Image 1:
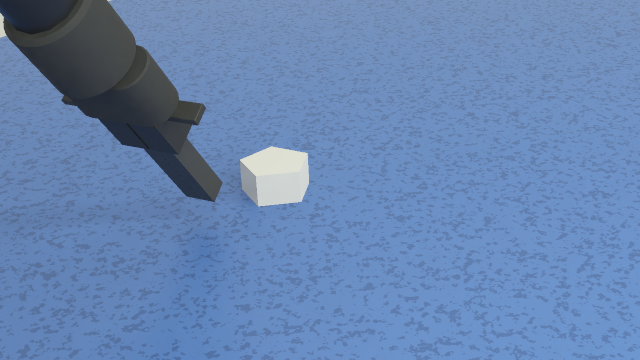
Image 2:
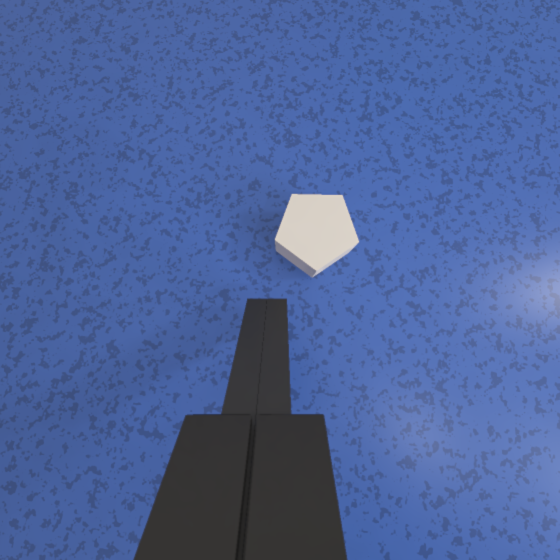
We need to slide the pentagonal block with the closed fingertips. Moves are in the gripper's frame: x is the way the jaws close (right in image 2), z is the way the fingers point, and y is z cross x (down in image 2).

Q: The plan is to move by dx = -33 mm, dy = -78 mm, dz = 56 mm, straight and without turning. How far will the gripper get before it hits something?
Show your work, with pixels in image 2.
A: Path of the gripper's tip: [267, 309] to [220, 173]
Height above the table: 20 mm to 21 mm
Nothing is in the way.
Answer: All the way
